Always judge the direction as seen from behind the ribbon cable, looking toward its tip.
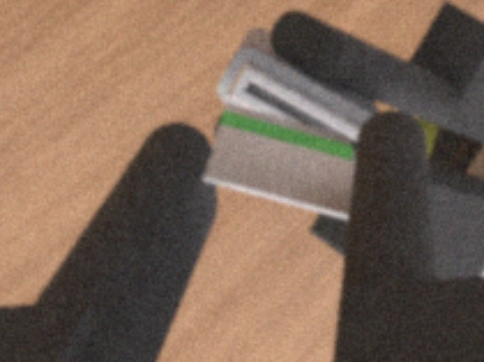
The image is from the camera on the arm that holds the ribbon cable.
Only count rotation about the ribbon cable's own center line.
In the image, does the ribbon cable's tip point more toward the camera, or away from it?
Away
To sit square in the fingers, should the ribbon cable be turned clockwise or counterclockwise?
Counterclockwise
